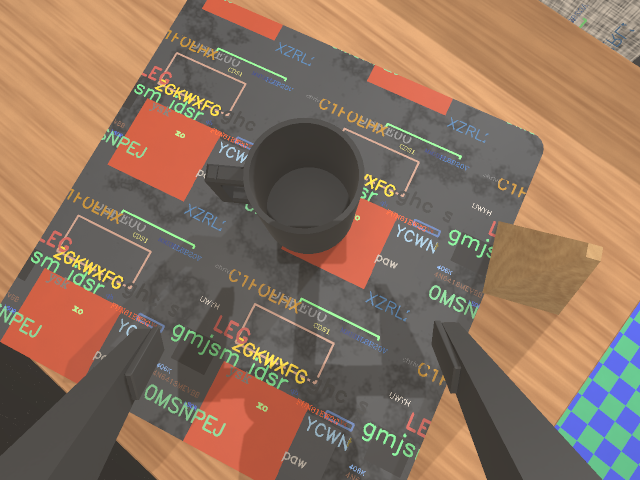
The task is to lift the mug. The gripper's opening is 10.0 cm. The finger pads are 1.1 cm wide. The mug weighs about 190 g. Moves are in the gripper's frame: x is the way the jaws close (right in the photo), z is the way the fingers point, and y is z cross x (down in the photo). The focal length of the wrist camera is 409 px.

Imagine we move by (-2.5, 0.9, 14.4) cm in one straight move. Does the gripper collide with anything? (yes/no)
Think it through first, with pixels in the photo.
Path of the gripper's tip: (297, 335) to (272, 216)
Height above the table: 16.7 cm to 4.4 cm
After 12.7 cm, a finger hits the mug at (350, 215).
Answer: yes

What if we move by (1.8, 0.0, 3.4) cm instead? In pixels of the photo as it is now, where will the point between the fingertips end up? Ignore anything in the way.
(341, 285)

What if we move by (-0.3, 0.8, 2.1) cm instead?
(292, 319)

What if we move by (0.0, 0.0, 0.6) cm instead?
(297, 324)

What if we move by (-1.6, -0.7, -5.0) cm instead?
(223, 438)

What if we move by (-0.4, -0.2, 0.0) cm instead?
(285, 331)

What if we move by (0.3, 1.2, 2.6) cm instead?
(306, 320)

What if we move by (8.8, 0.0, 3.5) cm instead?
(496, 281)
